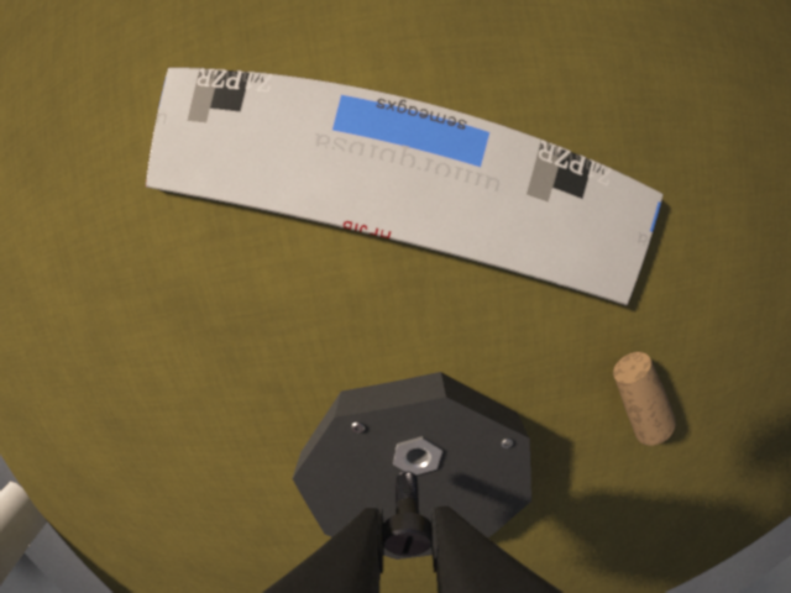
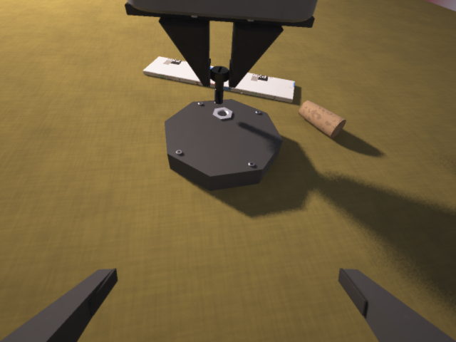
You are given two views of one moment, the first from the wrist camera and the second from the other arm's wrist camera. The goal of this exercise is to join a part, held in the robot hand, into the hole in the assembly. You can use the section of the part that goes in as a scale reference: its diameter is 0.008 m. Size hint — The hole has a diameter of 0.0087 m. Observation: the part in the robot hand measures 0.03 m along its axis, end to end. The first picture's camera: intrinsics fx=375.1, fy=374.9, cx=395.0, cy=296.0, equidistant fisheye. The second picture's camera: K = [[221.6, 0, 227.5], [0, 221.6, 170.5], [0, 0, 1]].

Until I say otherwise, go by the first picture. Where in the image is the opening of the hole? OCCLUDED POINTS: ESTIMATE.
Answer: [417, 458]
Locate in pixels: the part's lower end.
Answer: [406, 478]
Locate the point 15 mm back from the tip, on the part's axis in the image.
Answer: [407, 509]
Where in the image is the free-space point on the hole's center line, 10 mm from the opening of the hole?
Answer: [418, 476]
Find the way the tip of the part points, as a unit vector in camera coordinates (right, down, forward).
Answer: [0.01, -0.31, 0.95]
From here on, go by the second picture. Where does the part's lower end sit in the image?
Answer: [218, 102]
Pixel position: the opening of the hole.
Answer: [222, 112]
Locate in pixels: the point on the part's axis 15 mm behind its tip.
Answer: [219, 86]
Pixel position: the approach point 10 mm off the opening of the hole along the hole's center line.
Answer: [223, 103]
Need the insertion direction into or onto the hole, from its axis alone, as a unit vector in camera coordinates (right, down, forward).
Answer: [-0.07, 0.65, 0.75]
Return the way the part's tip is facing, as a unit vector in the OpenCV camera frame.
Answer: [-0.07, 0.65, 0.75]
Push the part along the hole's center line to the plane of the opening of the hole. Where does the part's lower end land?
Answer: [218, 112]
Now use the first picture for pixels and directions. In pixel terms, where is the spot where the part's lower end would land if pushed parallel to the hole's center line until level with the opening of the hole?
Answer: [406, 458]
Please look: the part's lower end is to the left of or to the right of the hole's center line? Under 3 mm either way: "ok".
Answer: left
